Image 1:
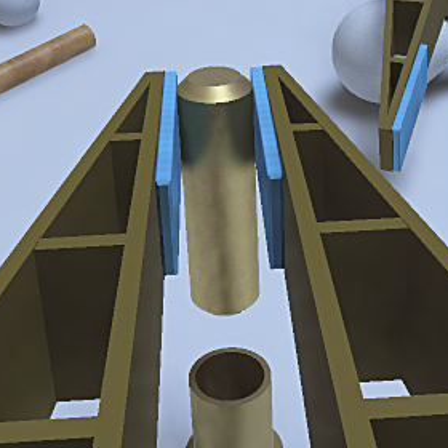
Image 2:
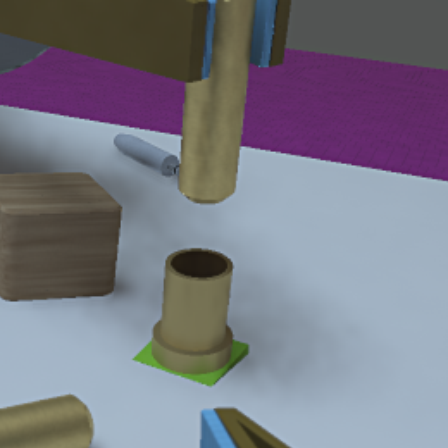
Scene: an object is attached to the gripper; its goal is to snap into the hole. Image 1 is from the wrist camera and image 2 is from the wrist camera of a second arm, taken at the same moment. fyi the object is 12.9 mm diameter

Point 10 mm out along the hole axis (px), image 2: (202, 225)
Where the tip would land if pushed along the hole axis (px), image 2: (199, 264)
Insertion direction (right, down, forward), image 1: [0.04, 0.93, 0.37]
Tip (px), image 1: (225, 300)
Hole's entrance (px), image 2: (199, 264)
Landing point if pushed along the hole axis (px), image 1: (229, 374)
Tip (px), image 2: (205, 196)
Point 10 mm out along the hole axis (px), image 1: (227, 333)
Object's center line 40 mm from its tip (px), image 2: (222, 10)
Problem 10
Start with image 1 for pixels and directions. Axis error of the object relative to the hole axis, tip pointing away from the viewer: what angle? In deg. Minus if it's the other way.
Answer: 0
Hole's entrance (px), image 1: (229, 375)
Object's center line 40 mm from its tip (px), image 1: (215, 106)
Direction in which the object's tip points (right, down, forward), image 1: [0.04, 0.93, 0.37]
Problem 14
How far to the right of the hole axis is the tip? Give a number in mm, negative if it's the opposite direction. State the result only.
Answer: 0.0
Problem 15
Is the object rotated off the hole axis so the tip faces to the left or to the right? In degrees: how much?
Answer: 0°
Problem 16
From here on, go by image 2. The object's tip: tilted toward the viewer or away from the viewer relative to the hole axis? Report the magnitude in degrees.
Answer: 0°
